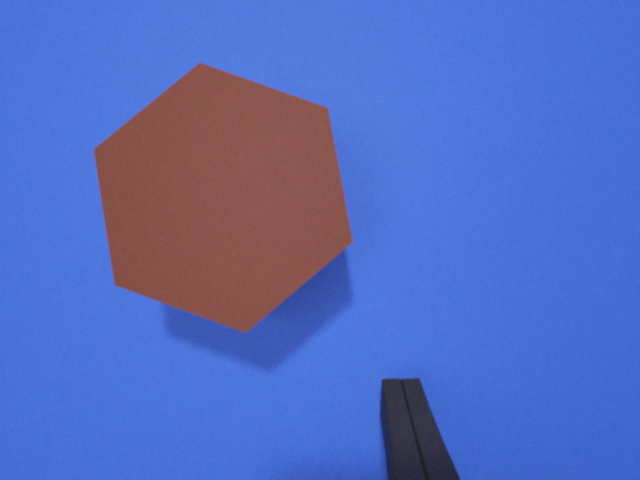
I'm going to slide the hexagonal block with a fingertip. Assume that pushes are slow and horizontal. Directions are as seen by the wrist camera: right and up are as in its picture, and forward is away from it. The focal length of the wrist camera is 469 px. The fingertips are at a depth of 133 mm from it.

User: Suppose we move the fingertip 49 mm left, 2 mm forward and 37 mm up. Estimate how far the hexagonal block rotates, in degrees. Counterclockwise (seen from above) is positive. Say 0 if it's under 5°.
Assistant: -25
